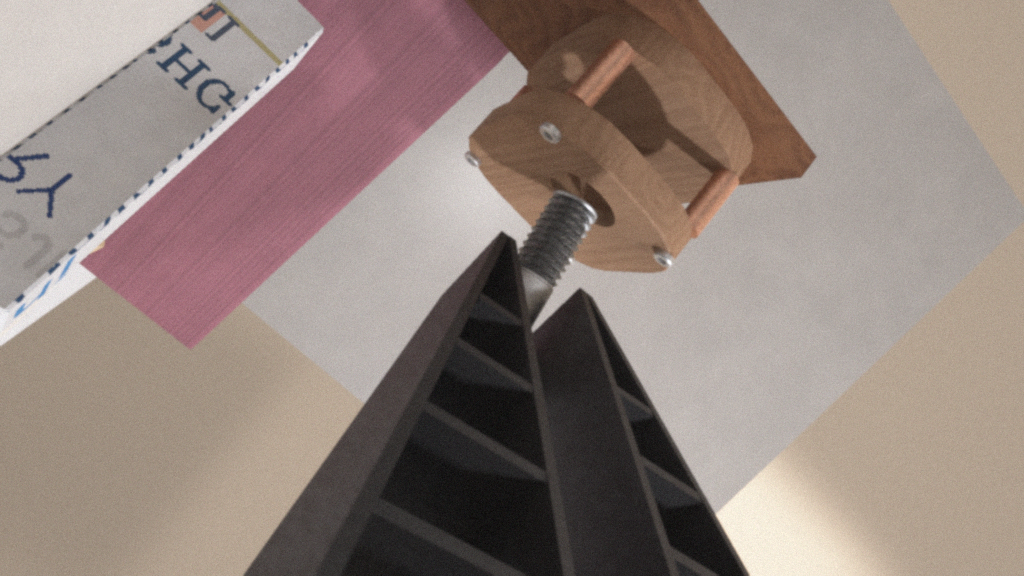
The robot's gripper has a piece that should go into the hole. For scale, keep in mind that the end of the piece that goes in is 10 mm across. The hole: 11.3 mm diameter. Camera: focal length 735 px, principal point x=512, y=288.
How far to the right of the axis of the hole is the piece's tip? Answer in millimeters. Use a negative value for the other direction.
0
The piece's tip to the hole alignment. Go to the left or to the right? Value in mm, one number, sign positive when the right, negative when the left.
0
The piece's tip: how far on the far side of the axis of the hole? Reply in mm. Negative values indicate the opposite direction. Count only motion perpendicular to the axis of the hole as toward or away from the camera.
2
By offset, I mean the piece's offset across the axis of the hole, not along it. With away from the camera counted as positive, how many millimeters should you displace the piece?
-2 mm
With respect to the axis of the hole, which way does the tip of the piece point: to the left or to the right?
Left
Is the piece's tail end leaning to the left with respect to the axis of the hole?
No
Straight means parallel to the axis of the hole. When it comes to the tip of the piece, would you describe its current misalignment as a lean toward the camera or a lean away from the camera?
Toward
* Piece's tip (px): x=575, y=203
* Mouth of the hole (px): x=582, y=199
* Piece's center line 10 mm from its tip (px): x=549, y=247
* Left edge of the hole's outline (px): x=559, y=180
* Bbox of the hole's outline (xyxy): [558, 178, 606, 219]
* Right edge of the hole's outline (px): x=605, y=218
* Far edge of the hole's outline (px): x=575, y=207
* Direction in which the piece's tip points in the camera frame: [0.51, -0.84, 0.18]
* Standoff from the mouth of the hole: 1 mm
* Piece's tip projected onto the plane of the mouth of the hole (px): x=578, y=200
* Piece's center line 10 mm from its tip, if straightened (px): x=543, y=242
